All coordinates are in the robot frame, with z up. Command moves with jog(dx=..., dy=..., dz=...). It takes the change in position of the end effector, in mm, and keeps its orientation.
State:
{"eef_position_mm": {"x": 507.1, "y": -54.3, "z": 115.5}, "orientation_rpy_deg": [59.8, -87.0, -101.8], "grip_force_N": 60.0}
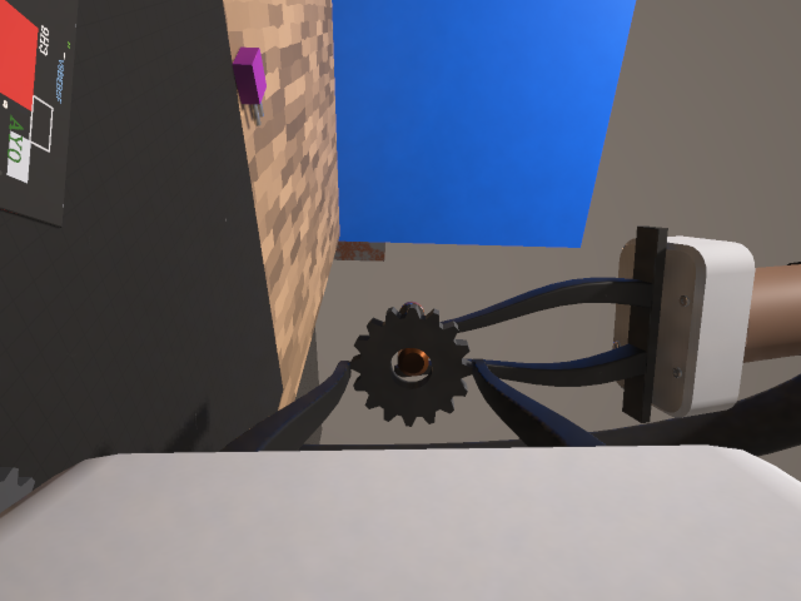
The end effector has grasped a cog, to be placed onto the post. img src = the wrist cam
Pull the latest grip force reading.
60.0 N
